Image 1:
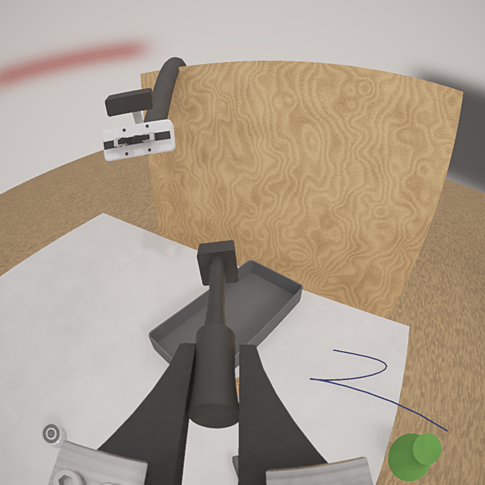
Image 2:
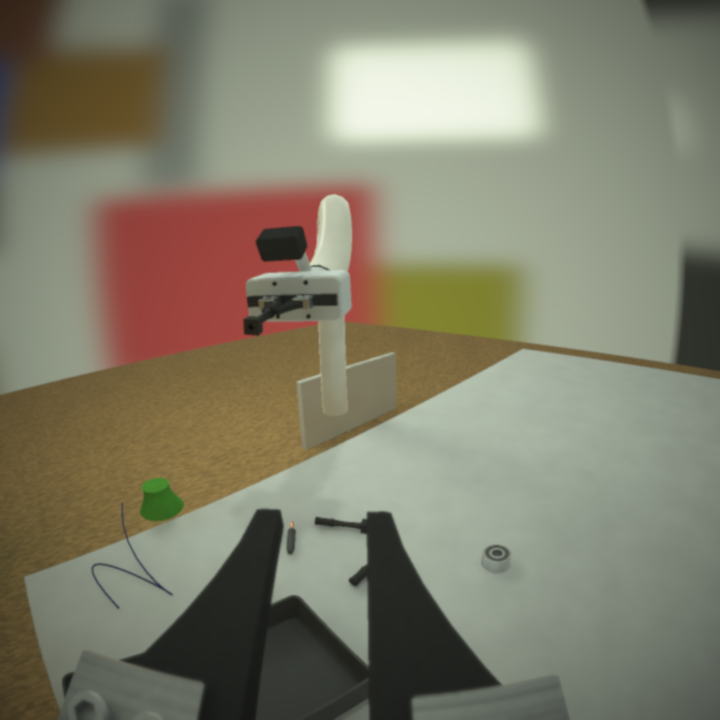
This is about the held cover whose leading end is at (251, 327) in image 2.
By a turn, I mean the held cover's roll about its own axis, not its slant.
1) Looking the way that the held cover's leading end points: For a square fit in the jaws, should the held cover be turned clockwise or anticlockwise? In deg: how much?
6° clockwise
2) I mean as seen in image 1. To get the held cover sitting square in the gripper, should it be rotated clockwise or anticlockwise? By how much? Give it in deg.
6° clockwise
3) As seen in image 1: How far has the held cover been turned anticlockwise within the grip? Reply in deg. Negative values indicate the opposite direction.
6
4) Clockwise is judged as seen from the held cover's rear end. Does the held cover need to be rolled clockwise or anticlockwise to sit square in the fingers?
clockwise
